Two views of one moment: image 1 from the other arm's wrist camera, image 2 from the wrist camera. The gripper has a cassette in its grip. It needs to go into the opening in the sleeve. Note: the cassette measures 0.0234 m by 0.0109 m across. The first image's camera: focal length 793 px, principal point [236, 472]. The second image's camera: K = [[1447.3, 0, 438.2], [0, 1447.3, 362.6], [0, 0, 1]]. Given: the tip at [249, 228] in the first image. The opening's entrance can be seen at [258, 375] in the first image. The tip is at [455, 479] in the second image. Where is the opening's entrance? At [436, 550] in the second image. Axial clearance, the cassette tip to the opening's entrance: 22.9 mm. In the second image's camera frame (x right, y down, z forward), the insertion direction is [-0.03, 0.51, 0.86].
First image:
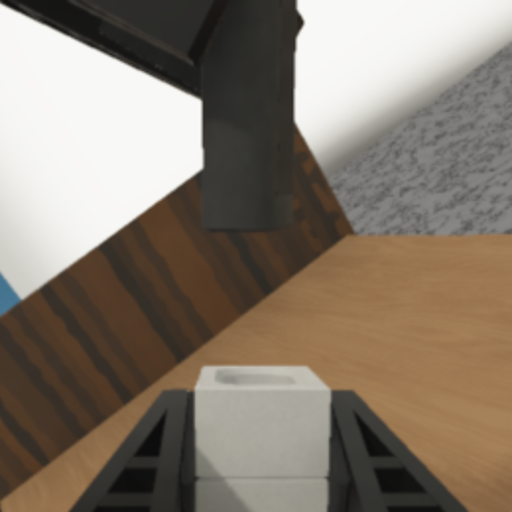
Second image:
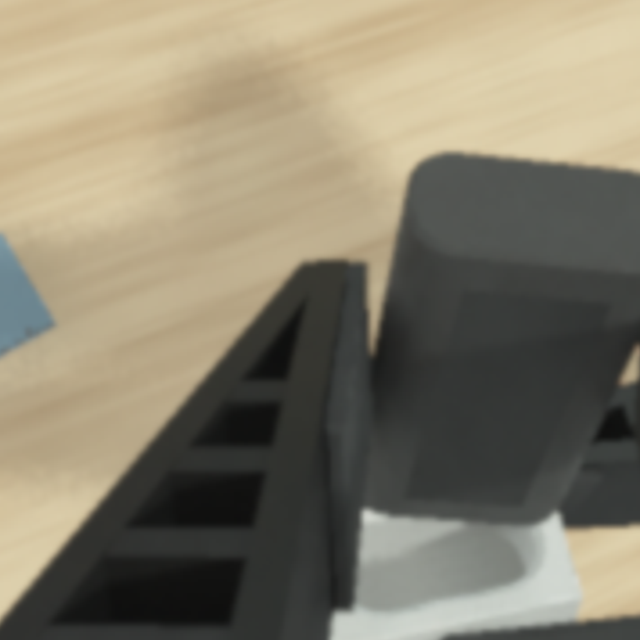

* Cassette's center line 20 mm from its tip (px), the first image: [250, 86]
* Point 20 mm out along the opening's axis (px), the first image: [259, 248]
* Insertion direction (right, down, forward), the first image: [0.00, 0.97, 0.23]
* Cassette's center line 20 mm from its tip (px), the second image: [487, 385]
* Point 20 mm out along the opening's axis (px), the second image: [442, 479]
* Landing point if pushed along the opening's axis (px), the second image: [447, 560]
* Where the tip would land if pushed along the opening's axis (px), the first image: [248, 376]
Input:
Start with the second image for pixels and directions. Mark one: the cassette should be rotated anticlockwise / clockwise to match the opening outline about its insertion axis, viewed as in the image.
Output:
anticlockwise
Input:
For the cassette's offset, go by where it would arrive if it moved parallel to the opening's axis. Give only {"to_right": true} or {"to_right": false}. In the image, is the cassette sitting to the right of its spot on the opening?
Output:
{"to_right": true}
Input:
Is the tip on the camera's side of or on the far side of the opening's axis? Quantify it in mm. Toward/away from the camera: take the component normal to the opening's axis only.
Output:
1 mm to the camera's side
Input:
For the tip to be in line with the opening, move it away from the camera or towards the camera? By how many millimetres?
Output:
1 mm away
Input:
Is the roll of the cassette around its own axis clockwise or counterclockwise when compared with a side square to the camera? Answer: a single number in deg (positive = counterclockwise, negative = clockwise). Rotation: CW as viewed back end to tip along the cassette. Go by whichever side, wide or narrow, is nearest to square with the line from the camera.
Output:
16.7
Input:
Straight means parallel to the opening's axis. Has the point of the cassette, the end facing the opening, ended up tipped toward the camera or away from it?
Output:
Toward the camera
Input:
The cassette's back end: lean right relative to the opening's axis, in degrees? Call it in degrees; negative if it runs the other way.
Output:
6.5
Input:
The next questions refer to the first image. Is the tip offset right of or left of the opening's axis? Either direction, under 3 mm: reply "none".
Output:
none
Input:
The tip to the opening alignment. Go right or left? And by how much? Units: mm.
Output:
2 mm right
